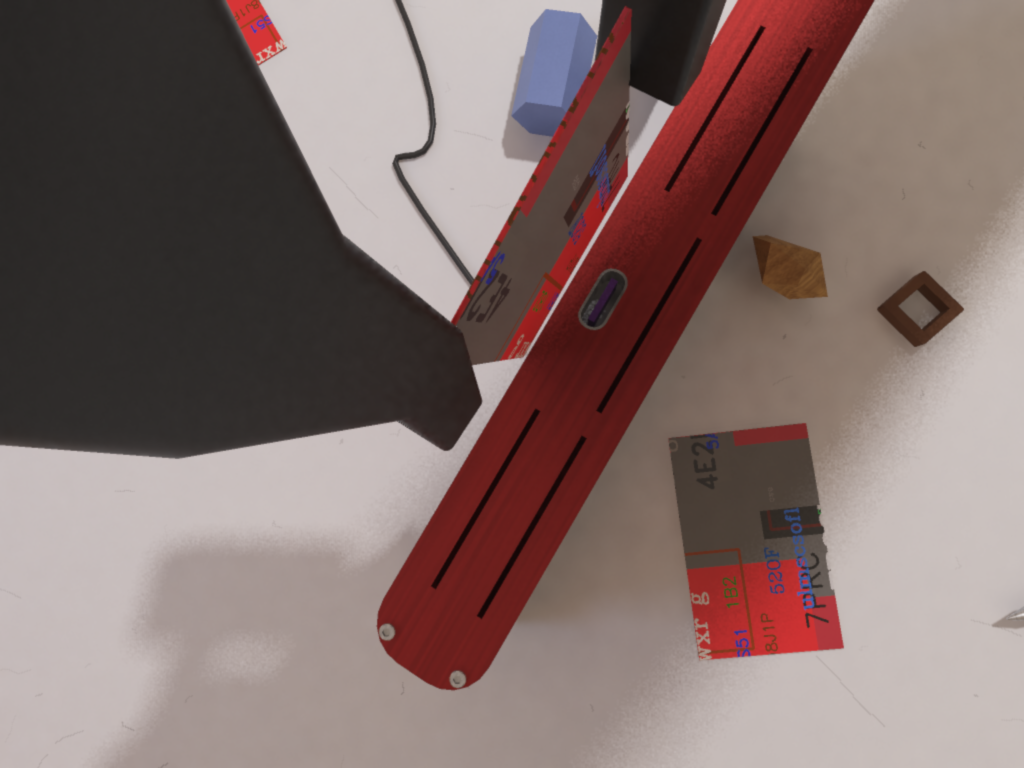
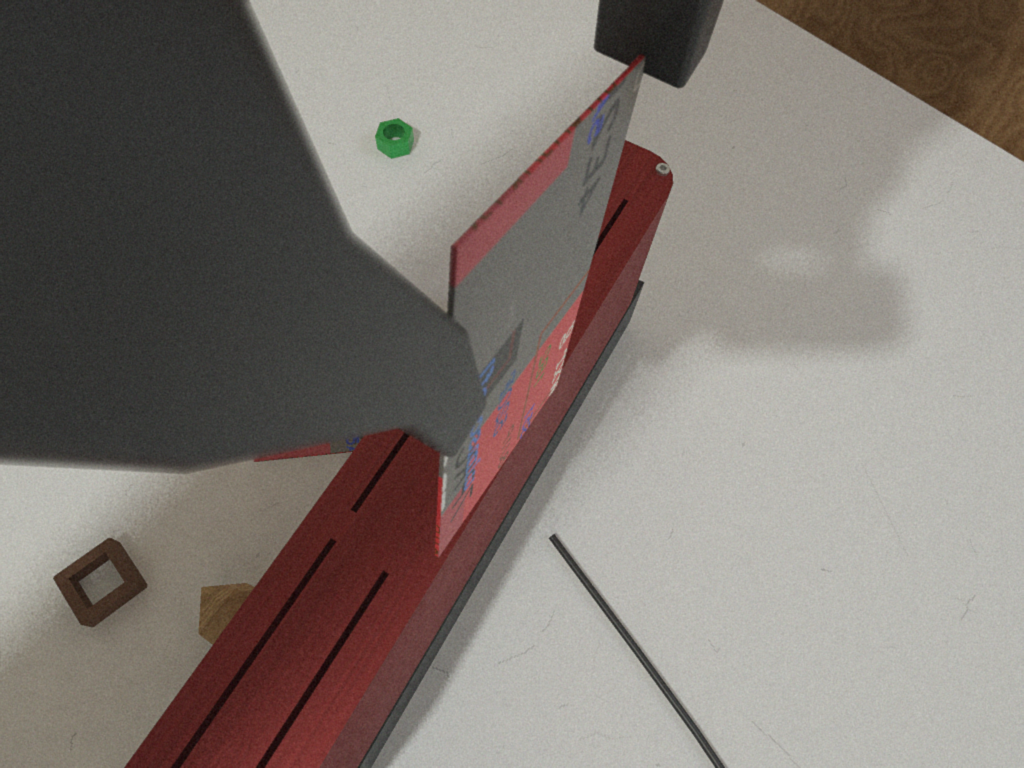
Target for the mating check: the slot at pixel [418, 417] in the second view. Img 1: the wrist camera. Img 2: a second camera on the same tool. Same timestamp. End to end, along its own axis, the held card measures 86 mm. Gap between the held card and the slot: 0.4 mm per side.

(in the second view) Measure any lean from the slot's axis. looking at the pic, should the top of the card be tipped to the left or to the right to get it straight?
left
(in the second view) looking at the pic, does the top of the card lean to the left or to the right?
right
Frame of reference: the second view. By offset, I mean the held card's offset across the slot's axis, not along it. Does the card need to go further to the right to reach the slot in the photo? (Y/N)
N
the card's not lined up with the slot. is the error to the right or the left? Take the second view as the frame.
to the right
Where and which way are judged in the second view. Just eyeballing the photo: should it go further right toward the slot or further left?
It should go further left.
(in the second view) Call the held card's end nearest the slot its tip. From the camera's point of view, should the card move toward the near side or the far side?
Toward the far side.
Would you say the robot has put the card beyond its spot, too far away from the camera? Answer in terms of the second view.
No
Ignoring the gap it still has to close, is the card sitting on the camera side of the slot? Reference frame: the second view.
Yes
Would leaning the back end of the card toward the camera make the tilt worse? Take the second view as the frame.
No
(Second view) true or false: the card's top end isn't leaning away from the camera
false
